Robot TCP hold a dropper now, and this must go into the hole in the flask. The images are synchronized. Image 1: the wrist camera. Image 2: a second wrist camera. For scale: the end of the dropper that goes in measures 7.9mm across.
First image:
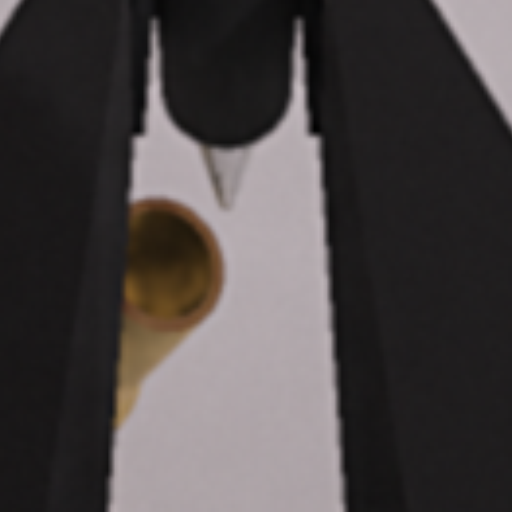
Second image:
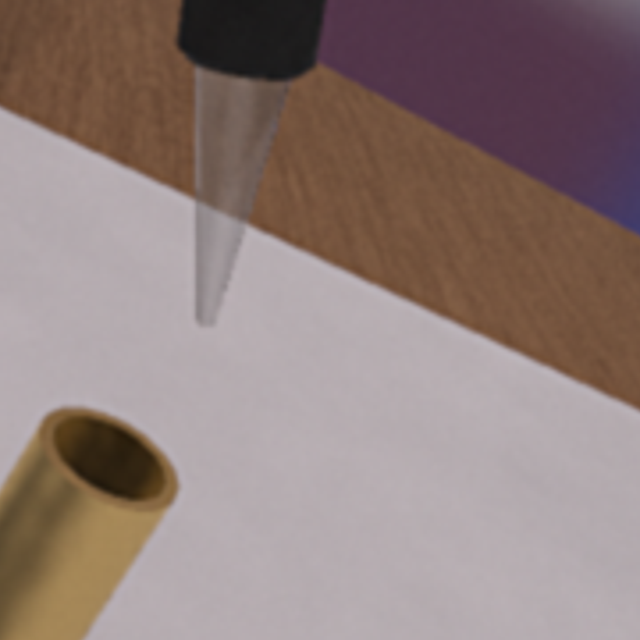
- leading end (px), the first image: (226, 202)
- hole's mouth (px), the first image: (163, 263)
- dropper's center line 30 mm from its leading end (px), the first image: (226, 49)
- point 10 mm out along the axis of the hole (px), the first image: (198, 224)
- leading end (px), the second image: (205, 324)
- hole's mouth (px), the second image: (110, 457)
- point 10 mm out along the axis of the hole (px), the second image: (165, 369)
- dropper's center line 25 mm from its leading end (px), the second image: (248, 39)
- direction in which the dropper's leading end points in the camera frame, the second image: [-0.18, 0.95, 0.26]
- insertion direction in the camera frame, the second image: [-0.53, 0.81, 0.24]
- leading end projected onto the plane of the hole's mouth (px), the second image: (118, 461)
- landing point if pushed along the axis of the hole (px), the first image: (170, 262)
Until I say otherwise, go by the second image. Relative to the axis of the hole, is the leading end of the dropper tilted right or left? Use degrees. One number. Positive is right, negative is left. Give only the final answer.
22
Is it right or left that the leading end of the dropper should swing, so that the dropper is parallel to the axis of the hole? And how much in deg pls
left, 22°
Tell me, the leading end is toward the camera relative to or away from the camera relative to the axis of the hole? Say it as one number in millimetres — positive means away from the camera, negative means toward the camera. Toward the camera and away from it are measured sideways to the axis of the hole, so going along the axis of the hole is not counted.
0
